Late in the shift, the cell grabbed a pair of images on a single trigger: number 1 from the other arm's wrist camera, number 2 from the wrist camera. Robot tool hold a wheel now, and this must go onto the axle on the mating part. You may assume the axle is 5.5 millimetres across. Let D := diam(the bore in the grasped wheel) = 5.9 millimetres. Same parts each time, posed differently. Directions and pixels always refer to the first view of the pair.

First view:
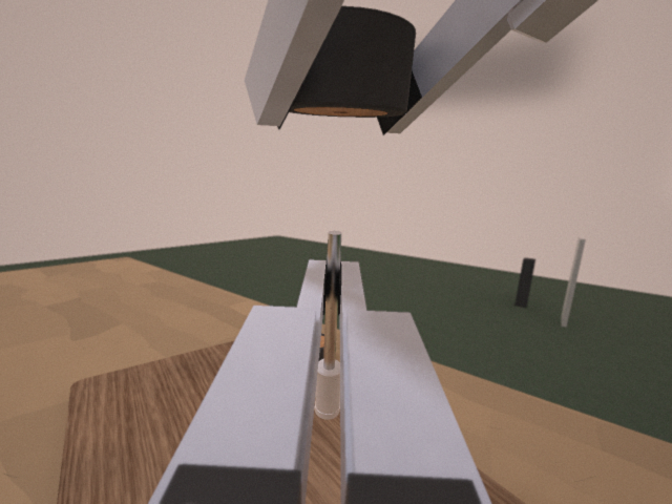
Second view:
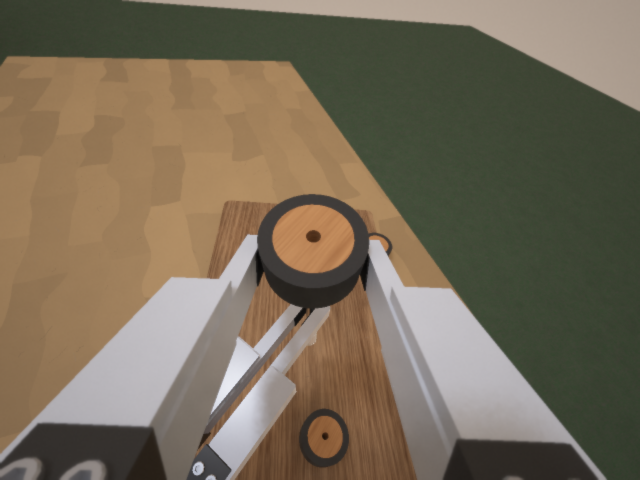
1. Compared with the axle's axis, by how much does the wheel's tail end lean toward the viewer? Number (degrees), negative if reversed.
0.0
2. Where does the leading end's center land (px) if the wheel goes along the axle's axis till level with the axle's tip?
(335, 232)
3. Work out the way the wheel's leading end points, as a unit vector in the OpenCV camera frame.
[-0.04, 0.93, 0.37]

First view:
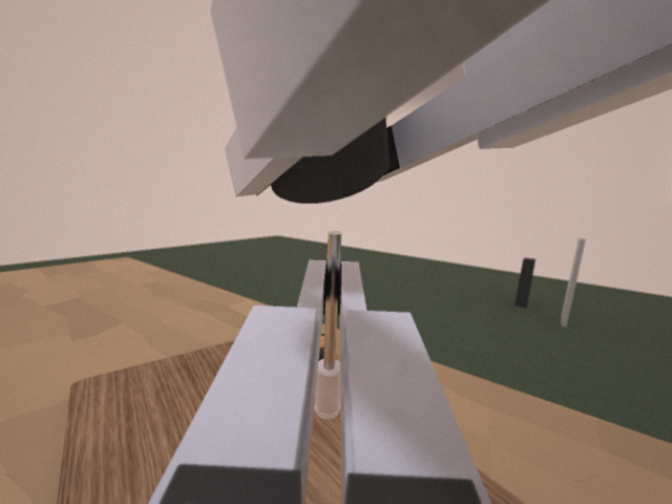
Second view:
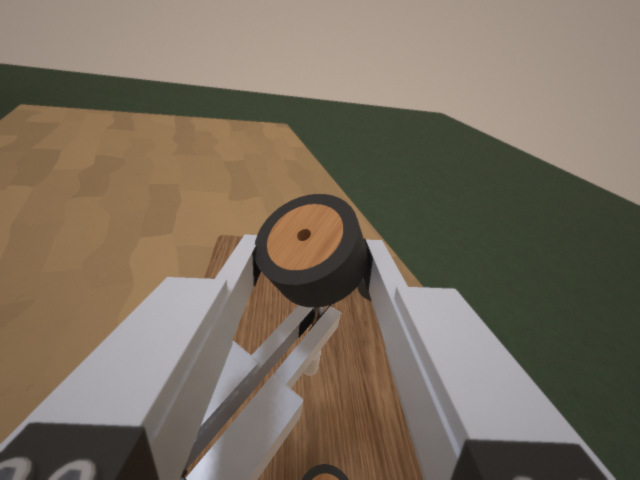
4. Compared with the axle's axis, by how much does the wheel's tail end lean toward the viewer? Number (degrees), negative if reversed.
20.1
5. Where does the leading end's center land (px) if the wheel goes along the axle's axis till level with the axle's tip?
(327, 231)
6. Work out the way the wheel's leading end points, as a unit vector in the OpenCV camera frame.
[0.20, 0.74, 0.65]

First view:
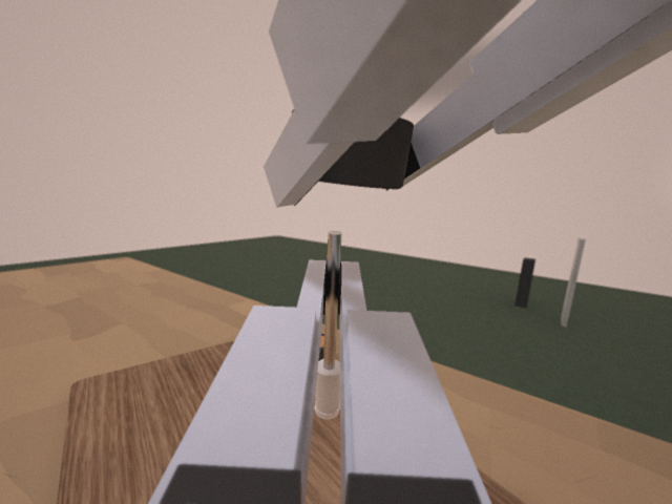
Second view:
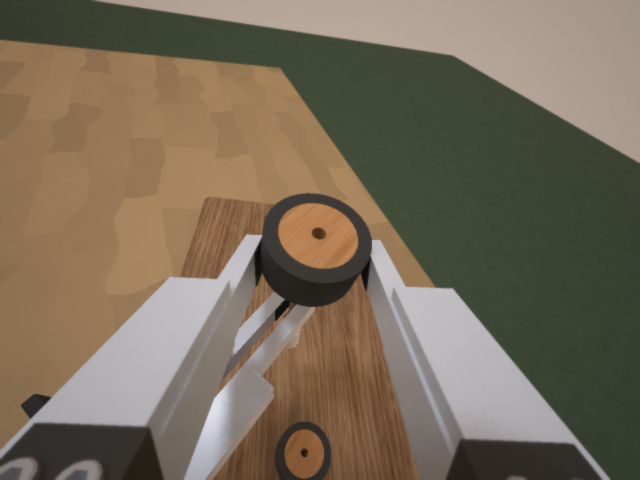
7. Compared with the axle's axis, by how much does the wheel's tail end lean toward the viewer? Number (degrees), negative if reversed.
-4.1
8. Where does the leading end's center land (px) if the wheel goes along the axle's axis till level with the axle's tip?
(342, 229)
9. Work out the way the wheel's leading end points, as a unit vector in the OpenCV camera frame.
[-0.11, 0.95, 0.30]

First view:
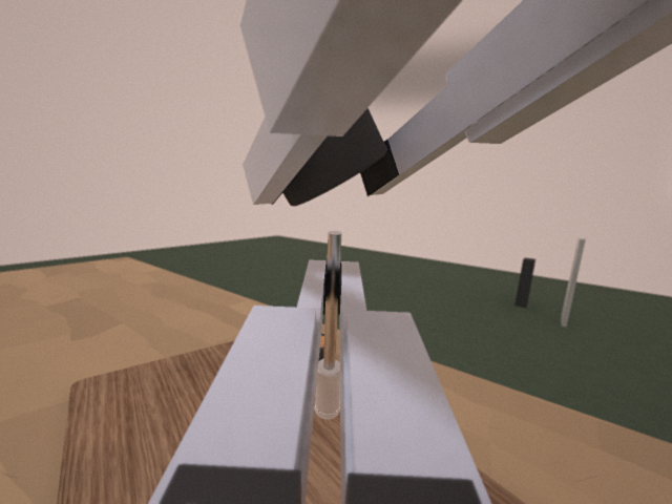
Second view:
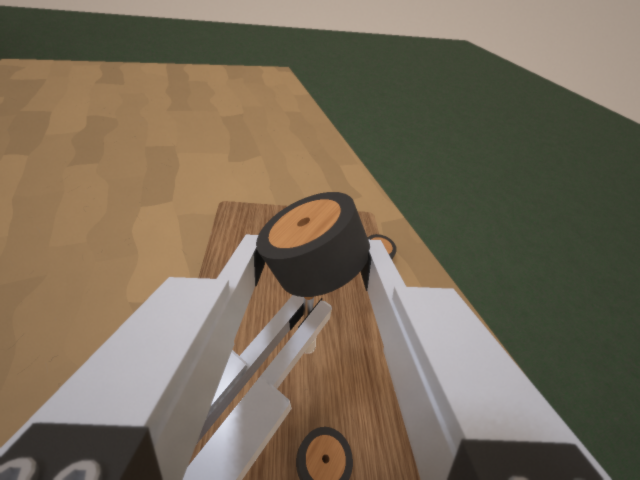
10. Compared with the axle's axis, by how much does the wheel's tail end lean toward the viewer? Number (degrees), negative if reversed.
-0.3
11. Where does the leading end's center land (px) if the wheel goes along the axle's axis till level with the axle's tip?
(335, 225)
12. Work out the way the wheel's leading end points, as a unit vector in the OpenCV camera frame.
[0.49, 0.82, 0.30]

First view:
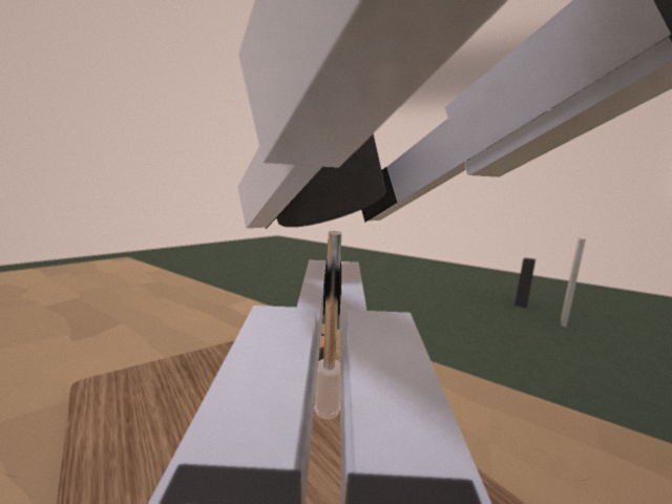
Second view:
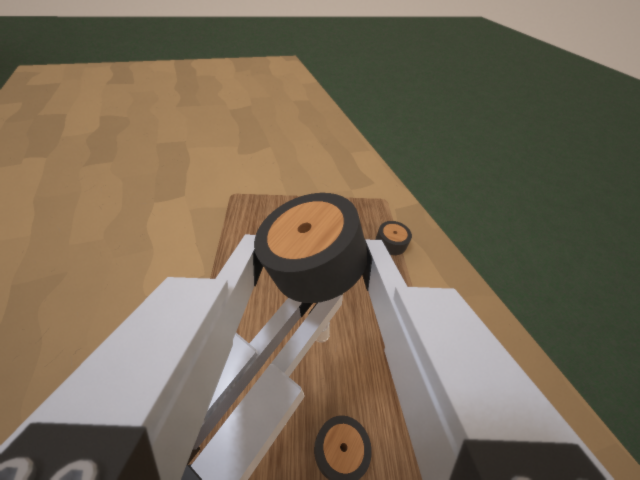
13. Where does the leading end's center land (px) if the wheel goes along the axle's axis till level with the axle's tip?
(330, 229)
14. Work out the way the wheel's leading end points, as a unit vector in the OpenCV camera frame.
[0.28, 0.89, 0.35]

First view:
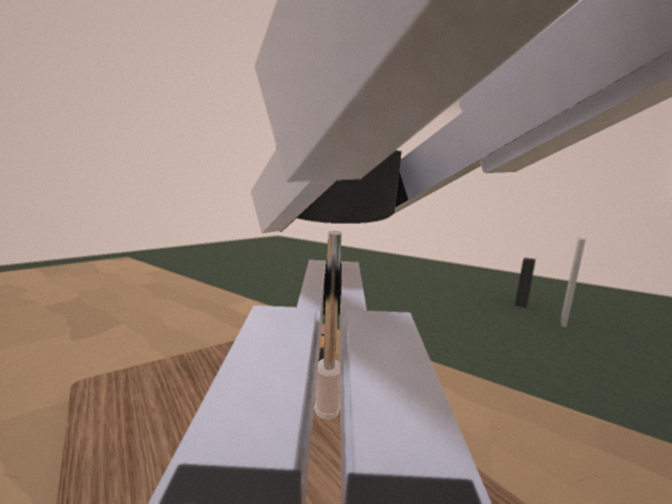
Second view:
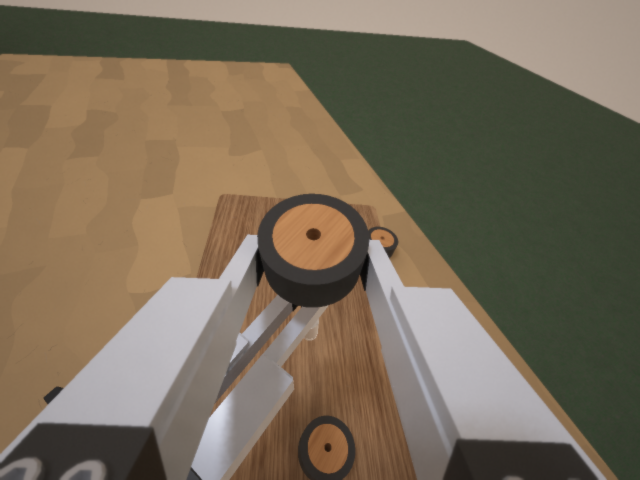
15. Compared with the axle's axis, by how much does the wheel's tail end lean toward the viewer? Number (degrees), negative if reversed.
0.0
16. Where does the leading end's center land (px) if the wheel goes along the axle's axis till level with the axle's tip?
(335, 232)
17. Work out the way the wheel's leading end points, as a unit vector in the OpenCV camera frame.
[-0.04, 0.93, 0.37]
